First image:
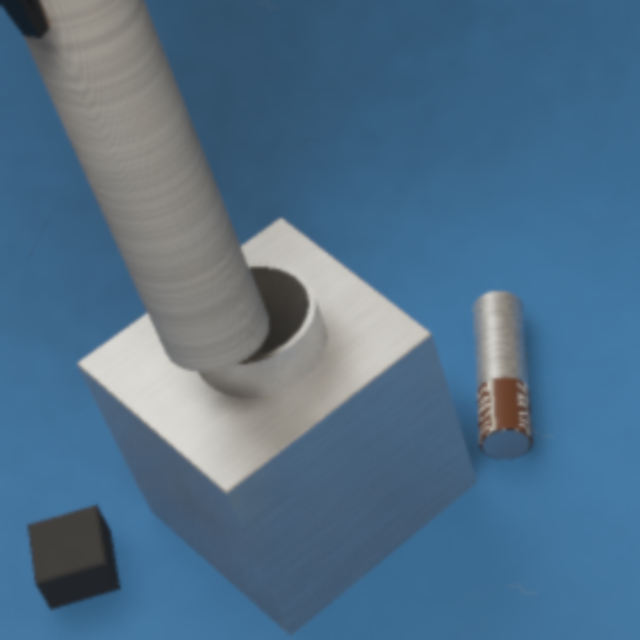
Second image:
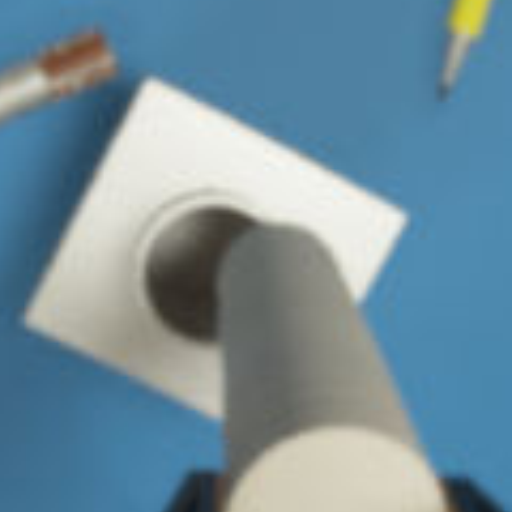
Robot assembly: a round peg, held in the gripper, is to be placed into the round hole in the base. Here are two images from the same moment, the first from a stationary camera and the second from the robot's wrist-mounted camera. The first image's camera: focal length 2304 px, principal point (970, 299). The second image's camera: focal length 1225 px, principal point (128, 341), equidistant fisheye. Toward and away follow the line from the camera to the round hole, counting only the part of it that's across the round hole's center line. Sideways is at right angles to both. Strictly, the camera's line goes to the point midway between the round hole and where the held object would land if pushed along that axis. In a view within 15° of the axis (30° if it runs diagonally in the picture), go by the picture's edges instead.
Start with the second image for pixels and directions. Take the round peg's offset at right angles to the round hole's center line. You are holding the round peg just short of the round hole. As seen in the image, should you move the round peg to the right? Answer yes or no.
No
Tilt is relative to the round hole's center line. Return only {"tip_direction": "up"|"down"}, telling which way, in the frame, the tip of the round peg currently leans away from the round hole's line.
{"tip_direction": "up"}
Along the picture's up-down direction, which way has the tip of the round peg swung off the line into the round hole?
Upward
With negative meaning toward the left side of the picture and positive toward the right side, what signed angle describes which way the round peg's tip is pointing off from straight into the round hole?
+3°
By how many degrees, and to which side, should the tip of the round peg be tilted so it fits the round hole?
3° to the left
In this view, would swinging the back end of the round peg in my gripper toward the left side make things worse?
Yes
